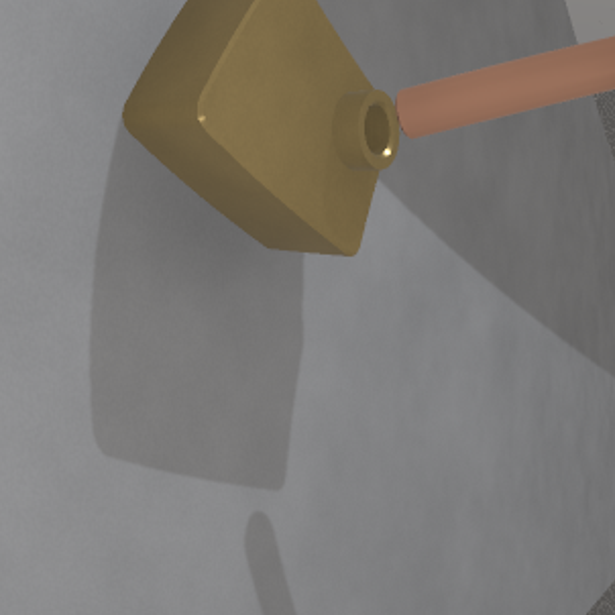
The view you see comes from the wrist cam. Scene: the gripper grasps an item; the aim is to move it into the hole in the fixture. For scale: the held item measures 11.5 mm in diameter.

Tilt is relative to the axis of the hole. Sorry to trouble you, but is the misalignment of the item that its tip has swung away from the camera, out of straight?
No

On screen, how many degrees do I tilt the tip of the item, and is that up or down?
10°, up

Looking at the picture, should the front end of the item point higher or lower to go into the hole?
higher

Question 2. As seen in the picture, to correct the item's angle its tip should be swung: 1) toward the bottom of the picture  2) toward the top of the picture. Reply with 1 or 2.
2

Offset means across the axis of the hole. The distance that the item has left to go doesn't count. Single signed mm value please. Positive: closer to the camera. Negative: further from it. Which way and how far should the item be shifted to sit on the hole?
-5

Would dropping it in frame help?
Yes
